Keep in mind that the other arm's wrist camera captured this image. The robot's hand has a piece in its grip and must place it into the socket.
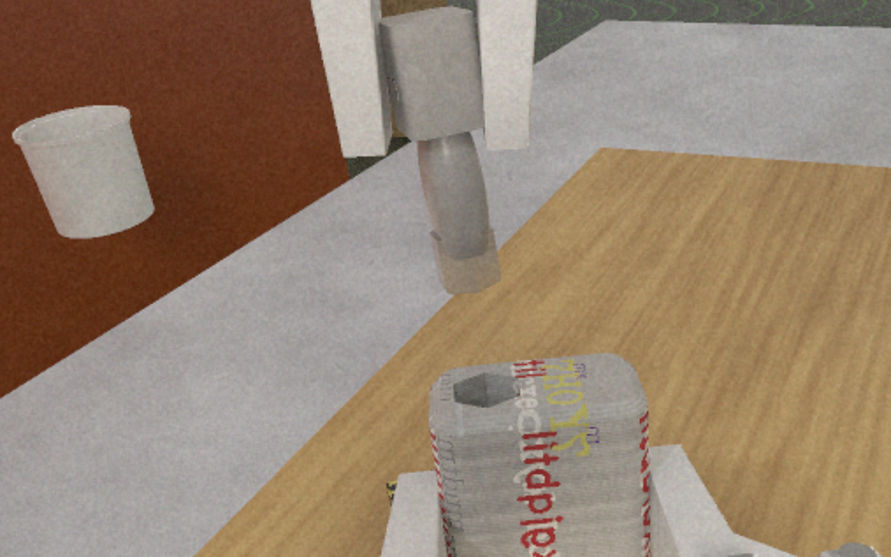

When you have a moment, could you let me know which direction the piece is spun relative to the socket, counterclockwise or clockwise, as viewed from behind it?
Counterclockwise
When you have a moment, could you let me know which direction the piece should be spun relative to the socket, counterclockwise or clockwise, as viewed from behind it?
Clockwise
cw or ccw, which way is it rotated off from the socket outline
ccw
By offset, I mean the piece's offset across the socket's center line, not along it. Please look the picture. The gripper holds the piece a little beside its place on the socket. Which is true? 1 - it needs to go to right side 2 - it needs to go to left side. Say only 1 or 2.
1
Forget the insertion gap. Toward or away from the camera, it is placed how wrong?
Too far away from the camera
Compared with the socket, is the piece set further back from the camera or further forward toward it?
Further back
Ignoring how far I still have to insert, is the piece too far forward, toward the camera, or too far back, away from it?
It's too far back.
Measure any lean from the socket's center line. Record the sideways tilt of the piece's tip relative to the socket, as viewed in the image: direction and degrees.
Right, 4°
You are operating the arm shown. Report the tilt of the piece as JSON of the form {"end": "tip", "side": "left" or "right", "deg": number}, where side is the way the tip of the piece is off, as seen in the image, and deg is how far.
{"end": "tip", "side": "right", "deg": 4}
